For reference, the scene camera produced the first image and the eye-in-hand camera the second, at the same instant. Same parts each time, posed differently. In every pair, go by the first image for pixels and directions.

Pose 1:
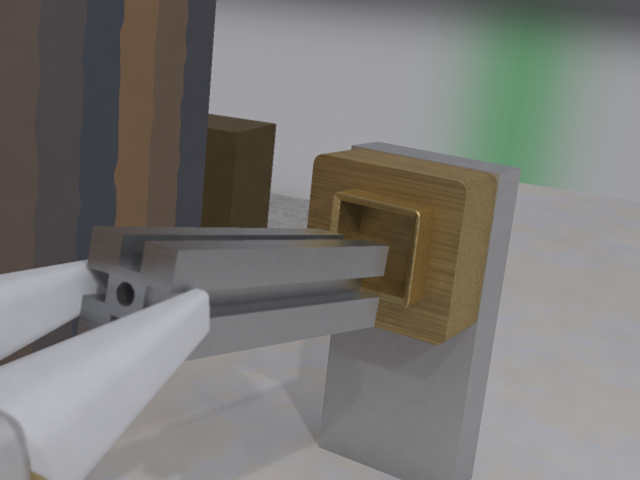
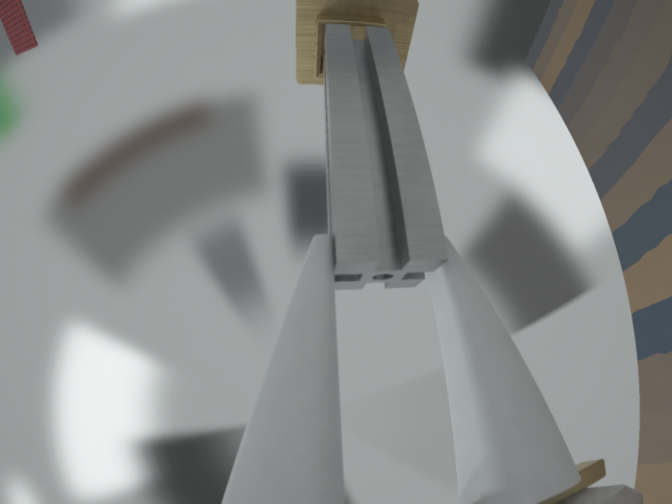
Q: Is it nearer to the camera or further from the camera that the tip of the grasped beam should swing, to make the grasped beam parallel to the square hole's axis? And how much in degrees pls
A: Nearer, 3.9°

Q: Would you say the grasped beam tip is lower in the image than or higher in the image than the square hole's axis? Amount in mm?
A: Lower, 6.6 mm

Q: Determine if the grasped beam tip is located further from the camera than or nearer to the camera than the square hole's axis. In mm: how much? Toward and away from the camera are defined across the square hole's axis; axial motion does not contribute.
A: Further, 4.3 mm

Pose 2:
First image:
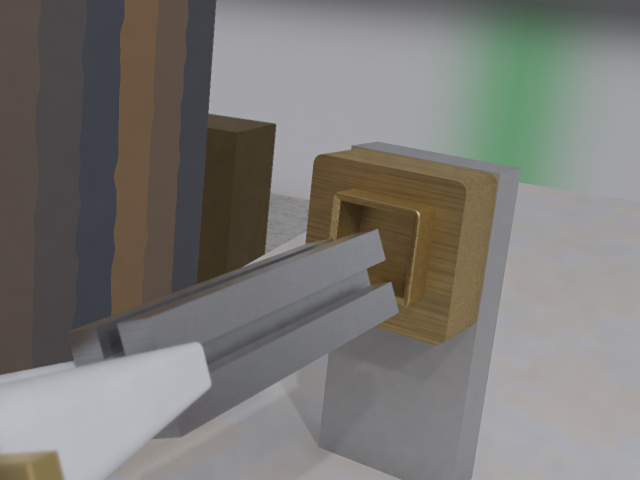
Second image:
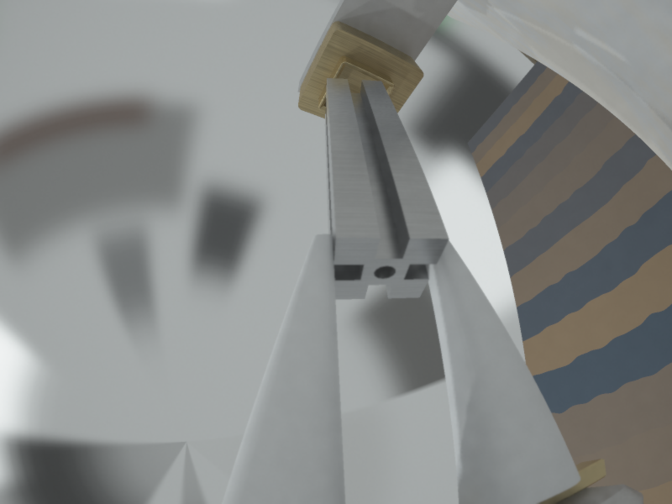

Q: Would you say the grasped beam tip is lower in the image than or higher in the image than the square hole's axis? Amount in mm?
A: Lower, 7.3 mm

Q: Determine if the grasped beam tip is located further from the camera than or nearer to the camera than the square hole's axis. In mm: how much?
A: Nearer, 4.2 mm

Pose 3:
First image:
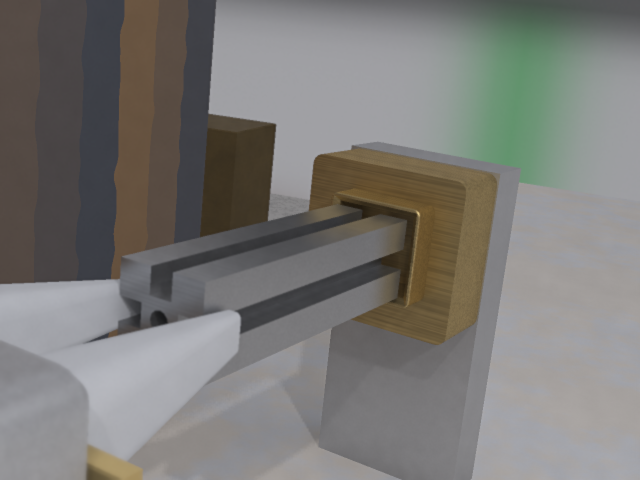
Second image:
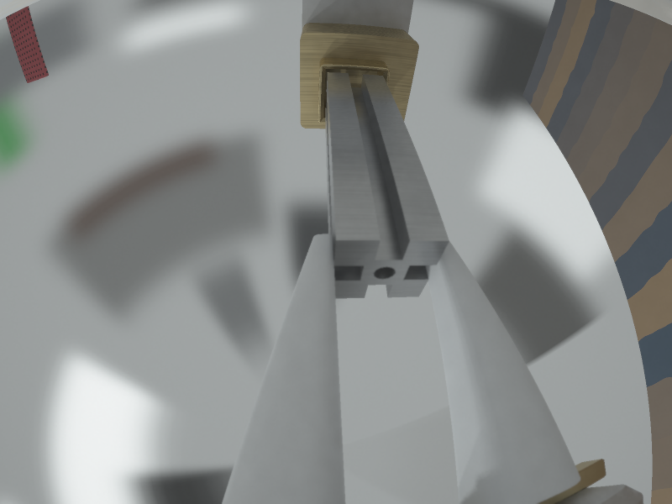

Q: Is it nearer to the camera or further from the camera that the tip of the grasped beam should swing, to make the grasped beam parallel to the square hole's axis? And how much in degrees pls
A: 0.0°

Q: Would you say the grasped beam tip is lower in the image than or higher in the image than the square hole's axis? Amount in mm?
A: 0.0 mm

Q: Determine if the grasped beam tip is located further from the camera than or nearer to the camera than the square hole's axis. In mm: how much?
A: 0.0 mm
